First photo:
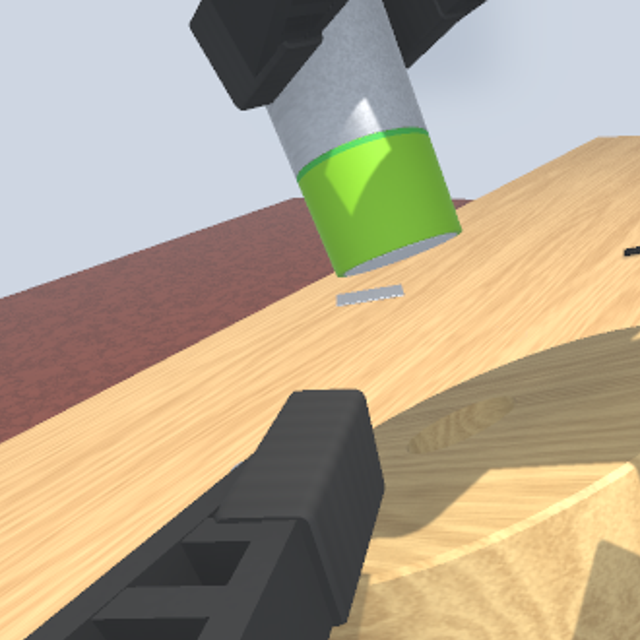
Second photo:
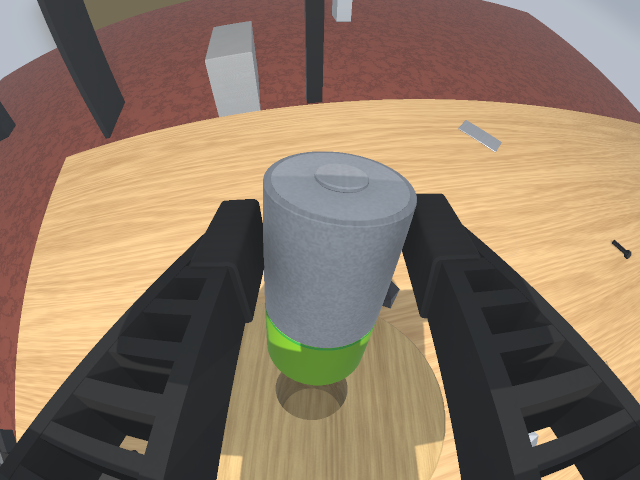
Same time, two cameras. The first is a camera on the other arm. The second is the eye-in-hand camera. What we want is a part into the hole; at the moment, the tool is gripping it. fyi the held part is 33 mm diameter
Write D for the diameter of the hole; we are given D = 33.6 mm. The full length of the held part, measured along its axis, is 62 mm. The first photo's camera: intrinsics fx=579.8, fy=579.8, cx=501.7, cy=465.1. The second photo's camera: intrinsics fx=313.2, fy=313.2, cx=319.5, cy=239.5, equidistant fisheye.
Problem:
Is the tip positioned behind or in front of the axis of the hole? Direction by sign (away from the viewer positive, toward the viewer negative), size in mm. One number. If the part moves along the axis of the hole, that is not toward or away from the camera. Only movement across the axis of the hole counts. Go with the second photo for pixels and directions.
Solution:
-5

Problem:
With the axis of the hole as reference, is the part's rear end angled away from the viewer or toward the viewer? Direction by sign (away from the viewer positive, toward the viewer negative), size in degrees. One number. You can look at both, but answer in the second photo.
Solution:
-1

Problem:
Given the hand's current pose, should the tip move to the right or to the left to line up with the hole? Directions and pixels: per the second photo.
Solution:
Left

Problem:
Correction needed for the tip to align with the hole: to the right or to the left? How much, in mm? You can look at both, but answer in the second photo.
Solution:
1 mm left

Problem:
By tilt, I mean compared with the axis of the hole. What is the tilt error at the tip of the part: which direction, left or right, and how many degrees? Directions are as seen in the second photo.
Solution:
Left, 4°

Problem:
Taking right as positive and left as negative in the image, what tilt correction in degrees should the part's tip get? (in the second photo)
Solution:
4°
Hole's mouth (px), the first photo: x=460, y=423
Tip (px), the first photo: x=400, y=255
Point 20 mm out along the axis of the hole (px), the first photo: x=429, y=357
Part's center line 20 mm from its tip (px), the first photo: x=368, y=171
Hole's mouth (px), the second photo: x=311, y=387
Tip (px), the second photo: x=315, y=342
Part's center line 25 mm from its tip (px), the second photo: x=323, y=294
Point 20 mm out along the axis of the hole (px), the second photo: x=311, y=366
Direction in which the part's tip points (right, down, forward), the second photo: [-0.10, 0.78, 0.62]
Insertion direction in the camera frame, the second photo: [-0.02, 0.79, 0.61]
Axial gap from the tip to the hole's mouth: 46 mm
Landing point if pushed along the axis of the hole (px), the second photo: x=314, y=396
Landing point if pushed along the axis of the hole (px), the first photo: x=476, y=419
